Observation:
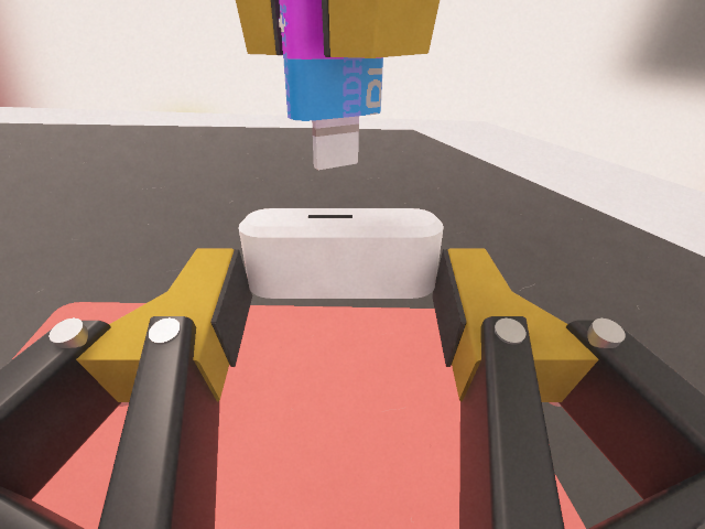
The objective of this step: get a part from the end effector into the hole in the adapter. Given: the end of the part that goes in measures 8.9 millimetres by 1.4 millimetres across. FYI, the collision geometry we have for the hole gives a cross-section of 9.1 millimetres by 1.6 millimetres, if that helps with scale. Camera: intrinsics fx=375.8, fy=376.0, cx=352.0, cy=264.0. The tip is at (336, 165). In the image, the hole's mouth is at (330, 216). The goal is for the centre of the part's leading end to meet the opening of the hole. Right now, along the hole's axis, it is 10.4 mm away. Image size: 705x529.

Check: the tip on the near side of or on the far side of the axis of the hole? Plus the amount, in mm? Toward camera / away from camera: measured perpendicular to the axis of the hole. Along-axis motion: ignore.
far side, 0.1 mm
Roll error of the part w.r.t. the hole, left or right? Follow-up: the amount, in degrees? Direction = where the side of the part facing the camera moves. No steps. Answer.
right, 32.5 deg
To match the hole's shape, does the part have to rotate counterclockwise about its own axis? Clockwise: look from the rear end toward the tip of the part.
no
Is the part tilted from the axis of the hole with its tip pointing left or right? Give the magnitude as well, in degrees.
left, 0.8 deg
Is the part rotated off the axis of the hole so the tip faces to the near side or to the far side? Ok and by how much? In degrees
near side, 0.2 deg
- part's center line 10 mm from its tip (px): (335, 109)
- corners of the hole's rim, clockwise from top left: (308, 214), (352, 214), (352, 218), (307, 218)
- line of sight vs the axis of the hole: 66.0 deg
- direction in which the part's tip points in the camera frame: [-0.01, 0.86, 0.52]
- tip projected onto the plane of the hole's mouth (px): (337, 216)
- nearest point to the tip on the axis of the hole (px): (328, 166)
